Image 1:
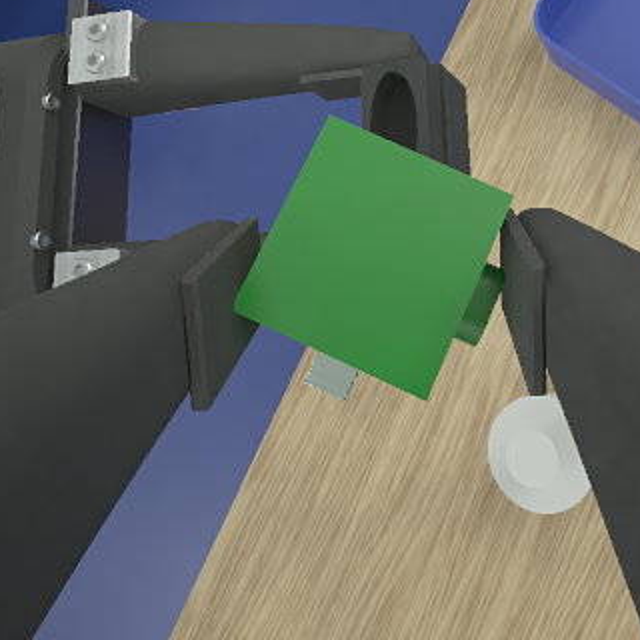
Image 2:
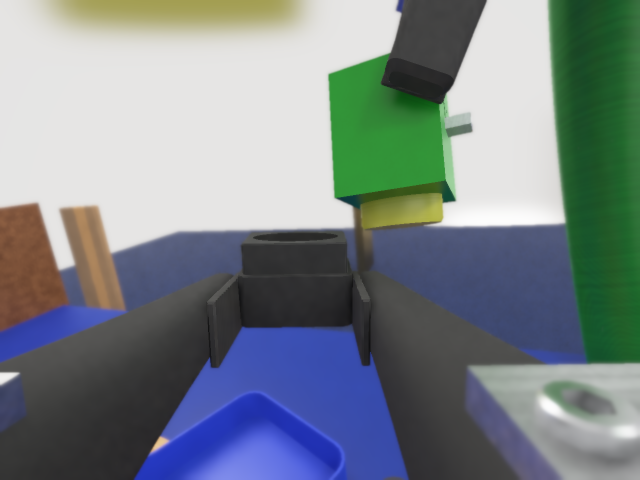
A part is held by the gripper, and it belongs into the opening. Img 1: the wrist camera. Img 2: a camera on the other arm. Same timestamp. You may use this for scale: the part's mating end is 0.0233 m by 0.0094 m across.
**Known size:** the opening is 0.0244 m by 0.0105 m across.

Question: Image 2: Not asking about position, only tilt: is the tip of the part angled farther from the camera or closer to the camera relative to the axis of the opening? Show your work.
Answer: If it were straight, the part would be seen about 78° from end-on
It's seen about 98° from end-on
Its back end leans 98 - 78 = 20° farther from the camera, so its tip points closer to the camera
So: Closer
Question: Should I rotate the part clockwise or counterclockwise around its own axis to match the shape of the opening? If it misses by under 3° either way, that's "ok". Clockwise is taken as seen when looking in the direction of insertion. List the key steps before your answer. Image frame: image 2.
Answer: Across its tip, its midline runs from (365, 230) to (440, 222)
Matched to the opening, that would run from (363, 228) to (438, 224)
So it's rolled about 26° clockwise
So: Counterclockwise
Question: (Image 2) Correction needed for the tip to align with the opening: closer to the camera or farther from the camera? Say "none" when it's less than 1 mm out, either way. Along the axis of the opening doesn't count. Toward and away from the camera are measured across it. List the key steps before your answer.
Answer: Image 2: tip at (401, 226), opening at (295, 236)
Image 1: tip at (393, 275), opening at (393, 127)
Let g be the gap along the axis, d the offset away from image 2's camera, and s the offset to the right in image 2
s ≈ 30.0 mm
In image 2 it looks 1.9 mm out along the axis: 0.97 g + 0.23 d - 0.04 s = 1.9
In image 1 it looks -13.9 mm out along the axis: 0.46 g - 0.77 d - 0.44 s = -13.9
Solving: g = 2.6 mm, d = 2.5 mm
So: Closer
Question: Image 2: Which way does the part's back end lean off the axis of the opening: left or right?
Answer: Left
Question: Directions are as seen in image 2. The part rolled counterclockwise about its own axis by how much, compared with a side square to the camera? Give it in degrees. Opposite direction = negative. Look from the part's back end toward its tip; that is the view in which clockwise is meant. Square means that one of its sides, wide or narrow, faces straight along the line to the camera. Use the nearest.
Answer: -13
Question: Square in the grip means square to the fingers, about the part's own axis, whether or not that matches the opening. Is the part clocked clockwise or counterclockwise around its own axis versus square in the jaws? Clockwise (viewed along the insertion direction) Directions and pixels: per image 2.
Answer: Clockwise
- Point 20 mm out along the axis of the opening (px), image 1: (348, 101)
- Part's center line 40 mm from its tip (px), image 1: (377, 253)
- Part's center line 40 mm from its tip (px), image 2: (391, 93)
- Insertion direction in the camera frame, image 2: [0.02, 0.97, 0.25]
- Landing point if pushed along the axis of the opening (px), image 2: (400, 234)
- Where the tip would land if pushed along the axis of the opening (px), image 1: (398, 275)
